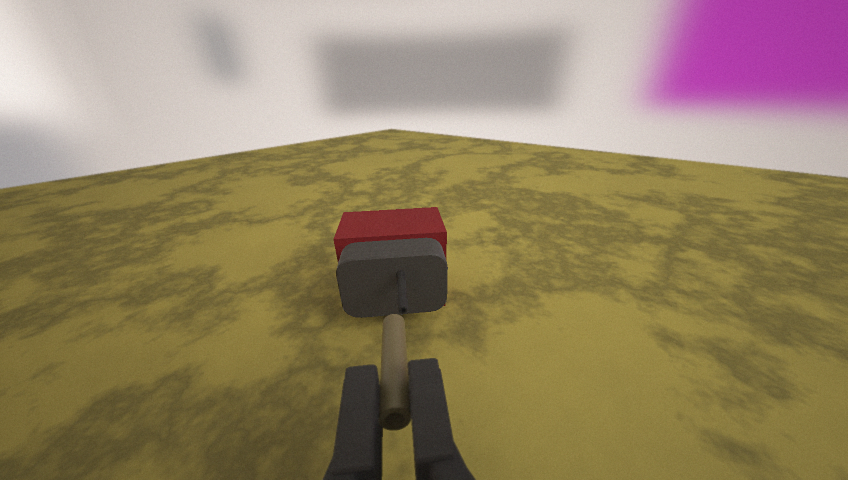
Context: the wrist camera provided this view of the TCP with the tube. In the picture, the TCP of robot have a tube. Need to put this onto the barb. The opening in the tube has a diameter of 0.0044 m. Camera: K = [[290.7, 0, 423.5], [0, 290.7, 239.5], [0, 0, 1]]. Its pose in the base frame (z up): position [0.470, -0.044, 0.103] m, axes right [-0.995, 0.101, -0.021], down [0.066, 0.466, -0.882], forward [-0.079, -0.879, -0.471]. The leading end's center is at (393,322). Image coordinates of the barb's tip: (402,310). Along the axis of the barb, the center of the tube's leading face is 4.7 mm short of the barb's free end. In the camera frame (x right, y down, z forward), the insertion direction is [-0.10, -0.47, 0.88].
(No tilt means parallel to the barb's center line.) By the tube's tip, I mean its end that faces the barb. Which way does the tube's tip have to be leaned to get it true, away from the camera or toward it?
Toward
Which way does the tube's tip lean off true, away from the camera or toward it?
Away
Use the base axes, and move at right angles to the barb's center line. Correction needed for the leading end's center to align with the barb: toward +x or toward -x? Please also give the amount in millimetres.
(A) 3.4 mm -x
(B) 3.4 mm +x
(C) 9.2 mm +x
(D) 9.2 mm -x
A
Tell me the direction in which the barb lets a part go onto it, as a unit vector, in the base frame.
[0.00, -1.00, 0.00]
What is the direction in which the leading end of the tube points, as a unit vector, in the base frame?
[0.01, -0.99, -0.12]
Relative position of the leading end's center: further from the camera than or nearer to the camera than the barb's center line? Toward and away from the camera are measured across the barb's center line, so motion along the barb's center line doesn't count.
Further
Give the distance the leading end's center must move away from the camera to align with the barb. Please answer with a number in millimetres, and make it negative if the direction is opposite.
-1.1
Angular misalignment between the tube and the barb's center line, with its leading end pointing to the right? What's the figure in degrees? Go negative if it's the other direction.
0
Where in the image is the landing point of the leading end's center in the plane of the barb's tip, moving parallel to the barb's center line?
(393,313)
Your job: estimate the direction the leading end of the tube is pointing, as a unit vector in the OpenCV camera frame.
[-0.10, -0.36, 0.93]
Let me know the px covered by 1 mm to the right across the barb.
2.8
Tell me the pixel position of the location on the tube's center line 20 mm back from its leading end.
(394,367)
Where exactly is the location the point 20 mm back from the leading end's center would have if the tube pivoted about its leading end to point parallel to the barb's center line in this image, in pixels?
(394,373)
